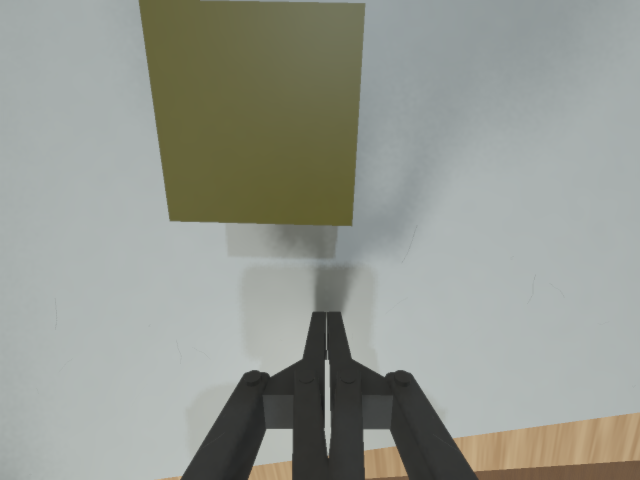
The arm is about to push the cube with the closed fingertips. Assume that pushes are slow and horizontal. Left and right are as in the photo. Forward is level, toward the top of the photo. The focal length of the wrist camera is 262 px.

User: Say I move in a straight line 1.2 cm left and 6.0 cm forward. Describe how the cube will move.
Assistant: It slides along with almost no turn.

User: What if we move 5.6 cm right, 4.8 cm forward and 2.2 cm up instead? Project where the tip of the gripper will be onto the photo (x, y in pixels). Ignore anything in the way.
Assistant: (517, 227)

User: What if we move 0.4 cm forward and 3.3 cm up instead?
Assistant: (327, 374)
